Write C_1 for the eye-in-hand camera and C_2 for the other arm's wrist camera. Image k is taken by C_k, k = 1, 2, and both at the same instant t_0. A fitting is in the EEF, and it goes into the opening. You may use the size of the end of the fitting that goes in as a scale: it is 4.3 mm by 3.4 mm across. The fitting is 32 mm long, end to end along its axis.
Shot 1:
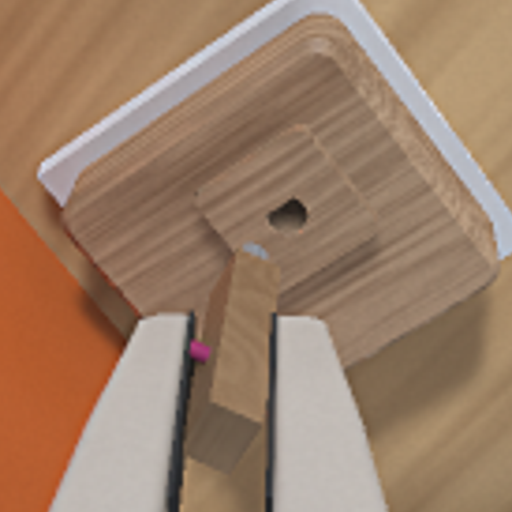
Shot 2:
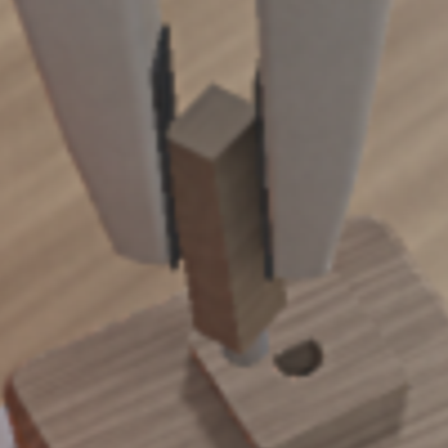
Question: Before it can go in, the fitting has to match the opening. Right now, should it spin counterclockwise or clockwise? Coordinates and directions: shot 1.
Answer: clockwise

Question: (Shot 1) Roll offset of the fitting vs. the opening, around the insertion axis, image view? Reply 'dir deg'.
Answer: ccw 26

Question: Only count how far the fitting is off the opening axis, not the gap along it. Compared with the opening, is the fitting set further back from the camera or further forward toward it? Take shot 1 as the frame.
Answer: Further back
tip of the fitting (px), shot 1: [248, 258]
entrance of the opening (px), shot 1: [287, 215]
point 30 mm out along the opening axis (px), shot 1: [270, 367]
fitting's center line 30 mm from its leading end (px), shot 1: [222, 422]
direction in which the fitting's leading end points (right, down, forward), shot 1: [0.05, -0.32, 0.95]
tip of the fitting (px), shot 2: [245, 348]
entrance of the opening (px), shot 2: [298, 356]
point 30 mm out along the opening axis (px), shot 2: [273, 153]
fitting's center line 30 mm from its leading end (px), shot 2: [215, 140]
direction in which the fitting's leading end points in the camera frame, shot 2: [-0.11, 0.63, 0.77]
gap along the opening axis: 0.49 cm
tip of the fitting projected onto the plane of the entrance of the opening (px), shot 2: [250, 379]
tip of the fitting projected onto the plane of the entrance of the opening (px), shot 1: [252, 237]

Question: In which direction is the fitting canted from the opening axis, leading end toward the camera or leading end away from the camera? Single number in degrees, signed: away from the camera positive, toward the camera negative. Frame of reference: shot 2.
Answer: 0
